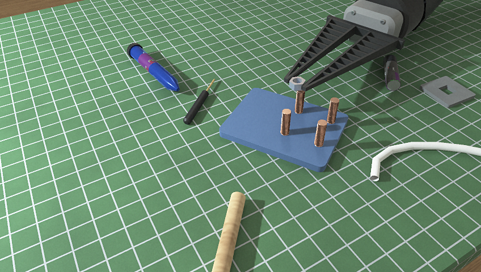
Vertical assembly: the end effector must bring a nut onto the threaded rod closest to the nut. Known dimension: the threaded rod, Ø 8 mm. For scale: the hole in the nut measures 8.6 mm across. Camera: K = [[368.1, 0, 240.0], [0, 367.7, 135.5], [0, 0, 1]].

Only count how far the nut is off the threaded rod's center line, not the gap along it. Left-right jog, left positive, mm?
-4.0 mm
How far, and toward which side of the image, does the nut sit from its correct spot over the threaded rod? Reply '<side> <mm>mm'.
left 4.0mm
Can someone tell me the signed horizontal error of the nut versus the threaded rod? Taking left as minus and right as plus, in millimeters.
-4.0 mm
